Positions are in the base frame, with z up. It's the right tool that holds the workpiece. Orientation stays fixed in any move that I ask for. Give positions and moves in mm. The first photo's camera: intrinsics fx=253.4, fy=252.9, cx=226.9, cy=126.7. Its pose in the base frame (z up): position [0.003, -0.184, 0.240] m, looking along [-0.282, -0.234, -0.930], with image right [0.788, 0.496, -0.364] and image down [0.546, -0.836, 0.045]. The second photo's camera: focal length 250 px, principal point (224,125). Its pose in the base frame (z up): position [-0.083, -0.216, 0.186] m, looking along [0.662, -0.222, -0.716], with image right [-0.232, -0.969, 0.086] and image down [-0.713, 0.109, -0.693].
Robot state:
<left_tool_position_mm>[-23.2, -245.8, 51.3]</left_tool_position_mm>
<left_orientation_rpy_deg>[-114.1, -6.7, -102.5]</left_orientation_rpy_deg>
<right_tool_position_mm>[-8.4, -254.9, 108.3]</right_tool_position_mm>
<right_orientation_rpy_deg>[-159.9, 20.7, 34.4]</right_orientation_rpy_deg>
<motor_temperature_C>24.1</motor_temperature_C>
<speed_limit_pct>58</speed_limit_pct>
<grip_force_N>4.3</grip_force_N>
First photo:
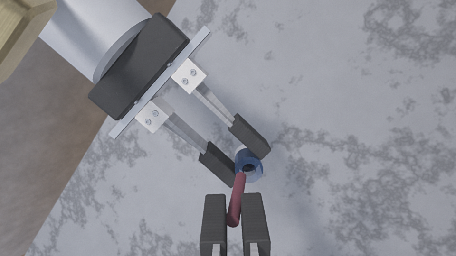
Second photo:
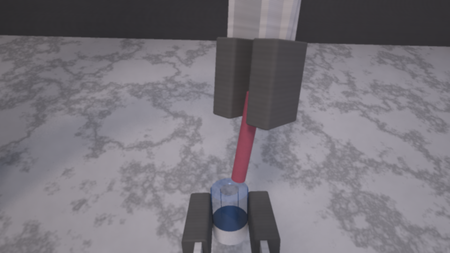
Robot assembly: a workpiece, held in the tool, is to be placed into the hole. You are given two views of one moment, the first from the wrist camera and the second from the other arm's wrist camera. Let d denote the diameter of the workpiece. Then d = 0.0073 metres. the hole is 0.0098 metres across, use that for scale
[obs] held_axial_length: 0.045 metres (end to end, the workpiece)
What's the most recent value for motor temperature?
24.1 C
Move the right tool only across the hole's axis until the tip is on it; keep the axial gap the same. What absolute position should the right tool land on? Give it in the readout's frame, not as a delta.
[-3.8, -251.4, 106.2]
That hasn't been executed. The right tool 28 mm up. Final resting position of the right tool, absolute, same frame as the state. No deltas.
[-8.4, -254.9, 136.3]
